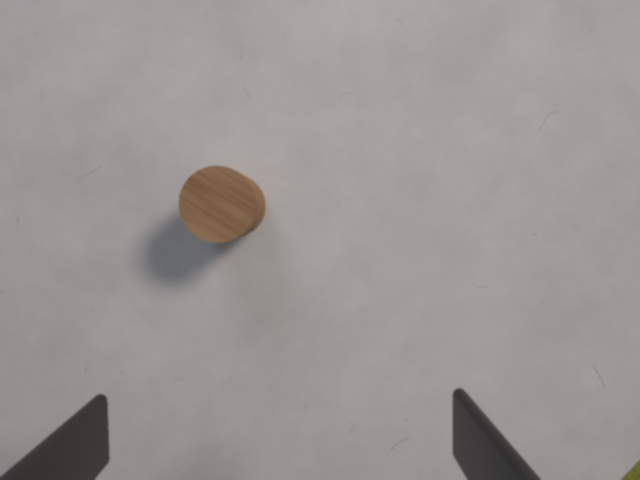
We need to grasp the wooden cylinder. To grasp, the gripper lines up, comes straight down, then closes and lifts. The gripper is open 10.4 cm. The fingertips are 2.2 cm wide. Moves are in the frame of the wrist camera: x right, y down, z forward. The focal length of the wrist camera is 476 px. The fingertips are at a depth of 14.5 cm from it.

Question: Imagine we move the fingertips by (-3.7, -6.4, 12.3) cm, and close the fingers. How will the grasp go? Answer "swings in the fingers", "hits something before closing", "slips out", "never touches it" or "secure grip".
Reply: secure grip
